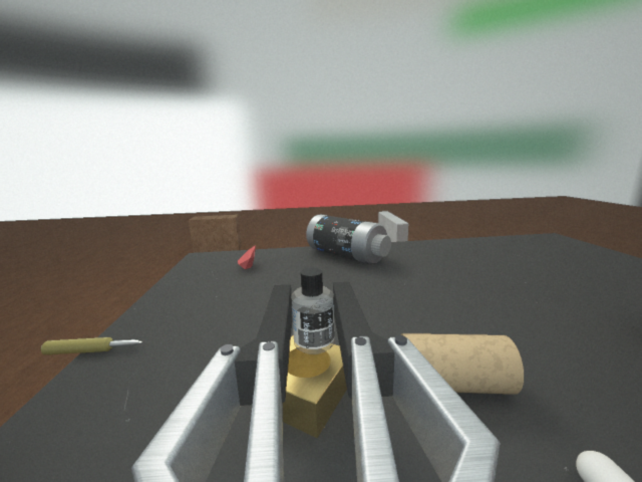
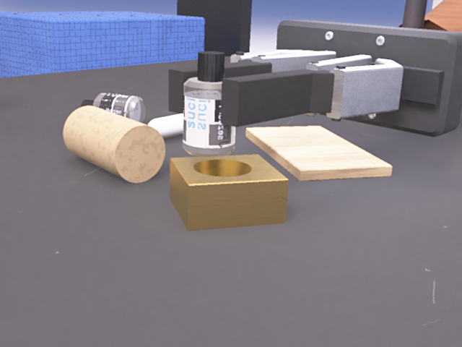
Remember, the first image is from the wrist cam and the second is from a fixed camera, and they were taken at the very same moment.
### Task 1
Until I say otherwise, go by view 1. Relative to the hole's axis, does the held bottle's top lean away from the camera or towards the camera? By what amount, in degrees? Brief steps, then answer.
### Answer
Lower end at (314, 343)
30 mm back along its center line: (312, 296)
If it were straight, that would be at (312, 296)
The difference has a component of 0.0 px towards the camera
At about 0.82 px/mm, that's 0.0 / 0.82 = 0.0 mm
Its top leans asin(0.0 / 30) = 0° that way
Final answer: 0°
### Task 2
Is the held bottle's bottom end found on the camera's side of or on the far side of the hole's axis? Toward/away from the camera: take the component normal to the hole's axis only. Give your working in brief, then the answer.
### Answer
View 1: lower end at (314, 343), hole at (306, 360)
View 2: lower end at (208, 151), hole at (222, 167)
Let g be the gap along the axis, d the offset away from view 1's camera, and s the offset to the right in view 1
s ≈ 4.8 mm
In view 1 it looks 8.8 mm out along the axis: 0.79 g + 0.61 d - 0.01 s = 8.8
In view 2 it looks 7.1 mm out along the axis: 0.96 g - 0.22 d + 0.19 s = 7.1
Solving: g = 7.5 mm, d = 4.7 mm
Final answer: far side
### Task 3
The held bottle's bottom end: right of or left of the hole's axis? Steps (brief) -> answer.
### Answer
Lower end at (314, 343), hole at (306, 360)
Gap along the axis ≈ 7.5 mm
Pushed straight in, it lands at (314, 354)
Its miss has a component of 8.3 px right
Scale that way ≈ 1.73 px/mm
Offset = 8.3 / 1.73 = 4.8 mm
Final answer: right
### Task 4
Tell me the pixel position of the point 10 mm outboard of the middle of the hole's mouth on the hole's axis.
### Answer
(306, 345)
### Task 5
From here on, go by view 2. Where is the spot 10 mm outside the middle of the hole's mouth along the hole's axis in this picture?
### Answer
(223, 146)
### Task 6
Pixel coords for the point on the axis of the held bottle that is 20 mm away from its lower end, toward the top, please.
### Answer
(209, 108)
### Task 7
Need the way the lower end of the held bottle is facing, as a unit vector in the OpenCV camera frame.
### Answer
[-0.04, 0.95, 0.30]
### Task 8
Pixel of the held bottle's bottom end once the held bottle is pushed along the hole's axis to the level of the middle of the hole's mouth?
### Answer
(208, 167)
